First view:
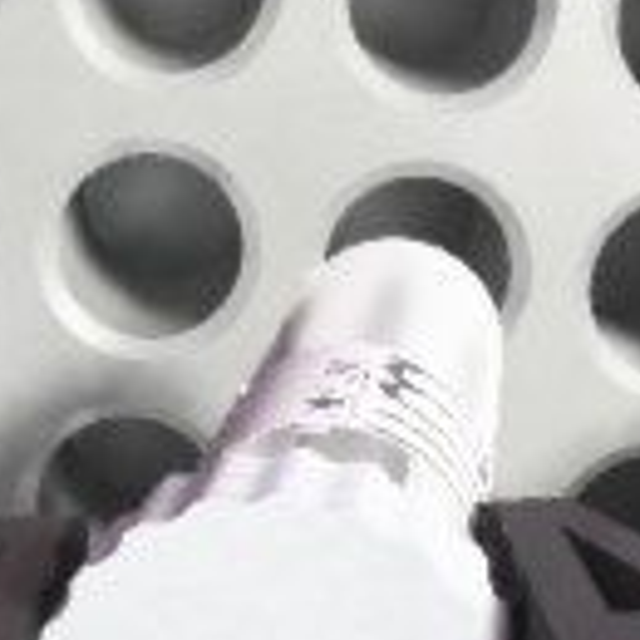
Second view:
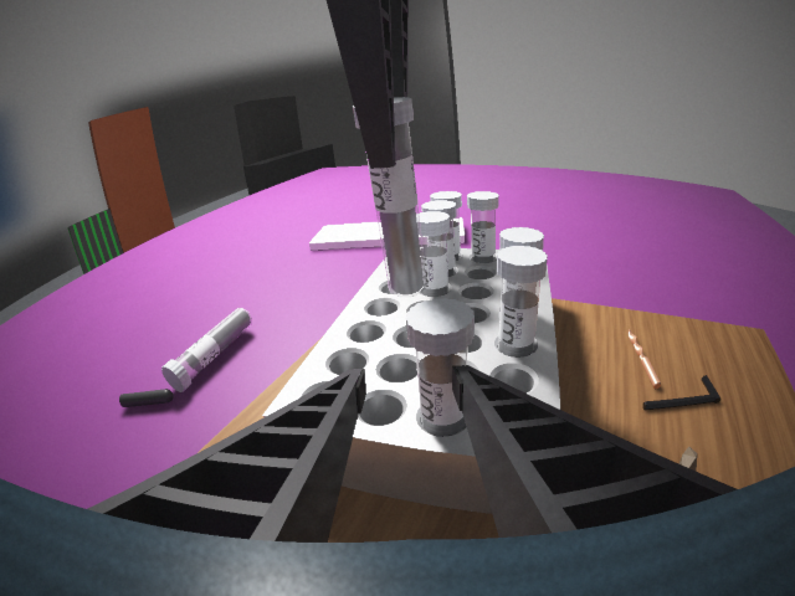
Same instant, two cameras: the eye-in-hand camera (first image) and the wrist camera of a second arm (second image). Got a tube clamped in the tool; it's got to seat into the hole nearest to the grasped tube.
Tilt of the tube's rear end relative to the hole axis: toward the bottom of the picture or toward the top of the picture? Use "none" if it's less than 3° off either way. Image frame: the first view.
none

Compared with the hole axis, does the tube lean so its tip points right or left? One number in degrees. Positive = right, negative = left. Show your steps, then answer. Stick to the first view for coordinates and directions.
Tip at [393, 342]
50 mm back along its center line: [344, 495]
If it were straight, that would be at [438, 500]
The difference has a component of 93.7 px left
At about 14.72 px/mm, that's 93.7 / 14.72 = 6.4 mm
Its rear end leans asin(6.4 / 50) = 7° that way, so its tip points right
Final answer: +7
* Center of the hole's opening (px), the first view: [419, 272]
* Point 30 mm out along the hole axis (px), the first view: [442, 332]
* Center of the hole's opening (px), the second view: [413, 335]
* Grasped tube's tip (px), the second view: [407, 287]
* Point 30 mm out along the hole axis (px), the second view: [409, 288]
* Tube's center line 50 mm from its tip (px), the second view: [395, 195]
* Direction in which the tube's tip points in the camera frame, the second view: [0.13, 0.82, 0.56]
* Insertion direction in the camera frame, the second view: [0.10, 0.89, 0.45]
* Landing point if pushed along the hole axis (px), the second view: [412, 340]
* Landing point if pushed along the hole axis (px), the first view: [374, 275]

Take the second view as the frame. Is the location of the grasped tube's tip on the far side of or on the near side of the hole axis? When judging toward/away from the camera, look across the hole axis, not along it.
Near side
